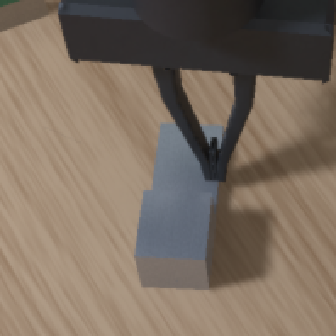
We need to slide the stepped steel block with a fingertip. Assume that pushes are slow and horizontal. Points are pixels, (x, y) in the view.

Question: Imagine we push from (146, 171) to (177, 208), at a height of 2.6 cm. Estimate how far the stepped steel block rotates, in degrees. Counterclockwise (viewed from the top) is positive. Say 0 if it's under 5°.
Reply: 0
